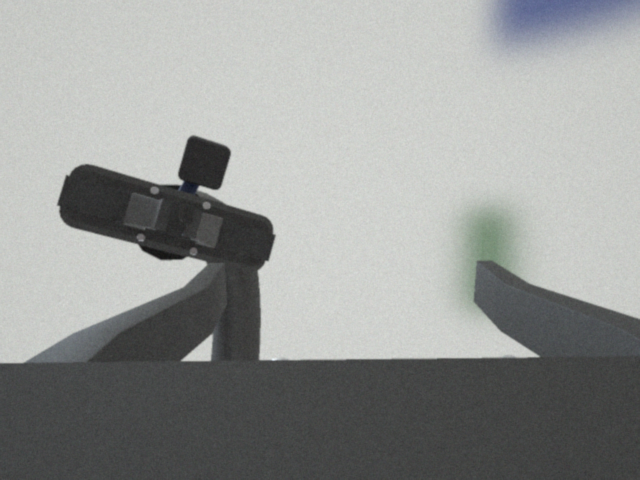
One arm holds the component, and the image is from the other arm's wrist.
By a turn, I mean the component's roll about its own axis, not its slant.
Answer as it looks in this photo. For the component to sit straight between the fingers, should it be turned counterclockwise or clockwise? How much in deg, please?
19° clockwise
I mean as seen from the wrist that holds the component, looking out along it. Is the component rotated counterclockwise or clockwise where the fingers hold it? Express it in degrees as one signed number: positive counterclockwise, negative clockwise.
-19
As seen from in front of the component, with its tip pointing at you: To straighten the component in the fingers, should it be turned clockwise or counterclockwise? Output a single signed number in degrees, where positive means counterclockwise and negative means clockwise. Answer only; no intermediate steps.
-19
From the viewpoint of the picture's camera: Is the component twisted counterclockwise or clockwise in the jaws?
counterclockwise
